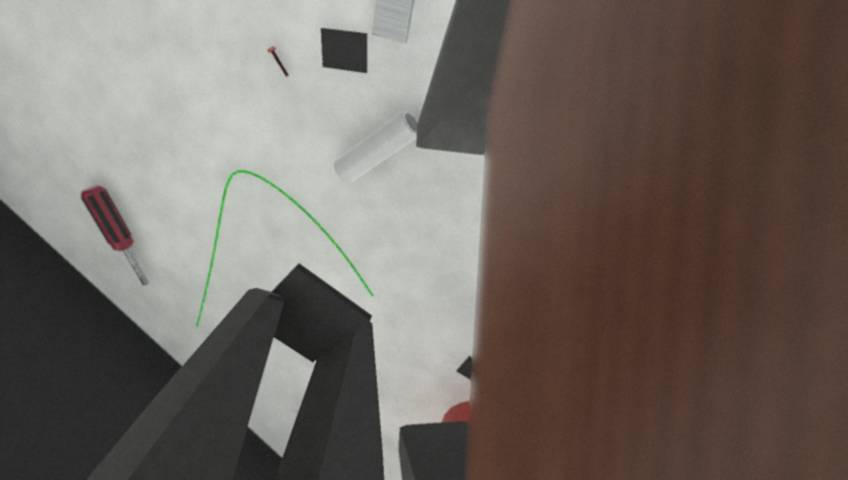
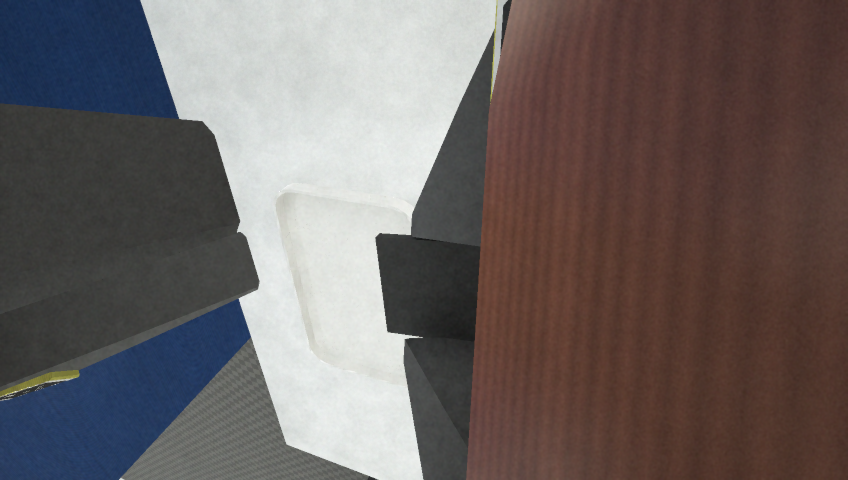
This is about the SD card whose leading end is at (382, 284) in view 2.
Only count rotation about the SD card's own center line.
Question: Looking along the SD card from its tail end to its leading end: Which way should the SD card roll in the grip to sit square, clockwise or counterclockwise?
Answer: Clockwise
